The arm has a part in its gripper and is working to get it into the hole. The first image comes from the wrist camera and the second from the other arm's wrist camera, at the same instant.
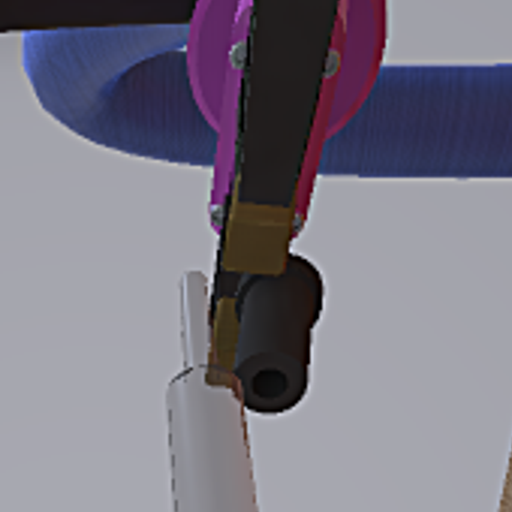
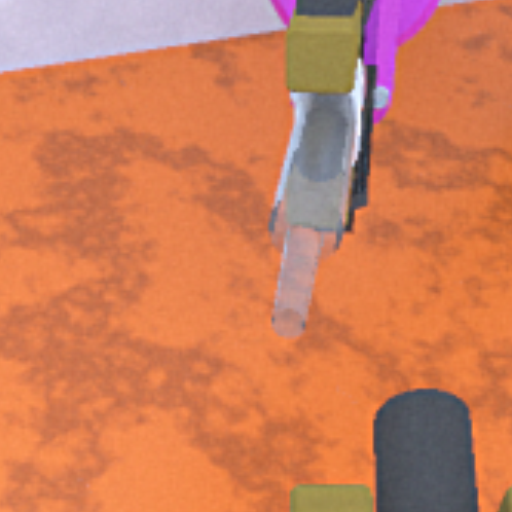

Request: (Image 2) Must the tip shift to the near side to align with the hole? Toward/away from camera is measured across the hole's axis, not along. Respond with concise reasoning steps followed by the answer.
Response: Image 2: tip at (288, 323), hole at (421, 421)
Image 1: tip at (192, 282), hole at (269, 384)
Let g be the gap along the axis, d the offset away from image 2's camera, and s the offset to the right in image 2
s ≈ -17.1 mm
In image 2 it looks 13.0 mm out along the axis: 0.76 g - 0.64 d - 0.06 s = 13.0
In image 1 it looks -13.4 mm across the axis (right is positive): 0.99 d - 0.16 s = -13.4
Solving: g = 2.0 mm, d = -16.3 mm
=> no
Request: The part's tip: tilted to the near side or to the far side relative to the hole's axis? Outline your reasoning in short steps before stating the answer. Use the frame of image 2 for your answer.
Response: Tip at (288, 323)
50 mm back along its center line: (320, 154)
If it were straight, that would be at (302, 90)
The difference has a component of 60.7 px to the far side
At about 6.17 px/mm, that's 60.7 / 6.17 = 9.8 mm
Its rear end leans asin(9.8 / 50) = 11° that way, so its tip points to the near side
=> near side
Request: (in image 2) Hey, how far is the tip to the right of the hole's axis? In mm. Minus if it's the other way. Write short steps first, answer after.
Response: Tip at (288, 323), hole at (421, 421)
Gap along the axis ≈ 1.8 mm
Pushed straight in, it lands at (287, 334)
Its miss has a component of 133.8 px left
Scale that way ≈ 7.85 px/mm
Offset = 133.8 / 7.85 = 17.0 mm
=> -17.0
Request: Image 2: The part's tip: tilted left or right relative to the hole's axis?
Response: left
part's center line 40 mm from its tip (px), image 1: (212, 480)
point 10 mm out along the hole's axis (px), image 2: (419, 367)
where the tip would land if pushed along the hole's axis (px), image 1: (194, 275)
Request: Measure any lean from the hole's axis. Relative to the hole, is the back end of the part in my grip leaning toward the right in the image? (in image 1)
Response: Yes
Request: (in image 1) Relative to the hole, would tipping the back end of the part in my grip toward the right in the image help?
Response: No
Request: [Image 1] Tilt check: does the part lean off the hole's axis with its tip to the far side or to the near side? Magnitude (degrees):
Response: near side, 4 degrees
